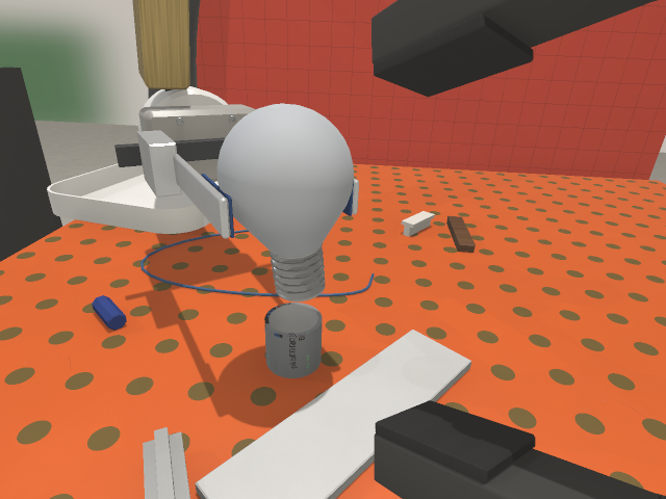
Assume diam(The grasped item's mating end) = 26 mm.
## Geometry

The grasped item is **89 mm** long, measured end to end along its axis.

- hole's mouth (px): [293, 318]
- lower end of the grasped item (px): [300, 287]
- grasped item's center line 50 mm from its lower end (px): [289, 195]
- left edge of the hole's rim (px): [268, 318]
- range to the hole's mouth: 22.9 cm
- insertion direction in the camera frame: [-0.04, 0.90, 0.43]
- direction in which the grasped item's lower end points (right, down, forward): [0.07, 0.87, 0.49]
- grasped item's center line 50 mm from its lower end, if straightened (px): [301, 193]
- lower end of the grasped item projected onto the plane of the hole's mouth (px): [300, 325]
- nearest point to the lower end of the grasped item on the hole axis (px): [293, 281]

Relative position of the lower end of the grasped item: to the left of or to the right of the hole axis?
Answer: right

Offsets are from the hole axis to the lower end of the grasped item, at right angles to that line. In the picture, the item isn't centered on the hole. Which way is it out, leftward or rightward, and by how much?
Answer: Rightward, 3.8 mm

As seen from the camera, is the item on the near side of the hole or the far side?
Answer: near

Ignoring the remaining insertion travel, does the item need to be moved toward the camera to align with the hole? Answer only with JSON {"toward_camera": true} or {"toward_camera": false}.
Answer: {"toward_camera": false}

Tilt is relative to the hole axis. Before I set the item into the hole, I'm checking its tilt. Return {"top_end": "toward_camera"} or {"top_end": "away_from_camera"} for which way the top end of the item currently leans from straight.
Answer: {"top_end": "toward_camera"}
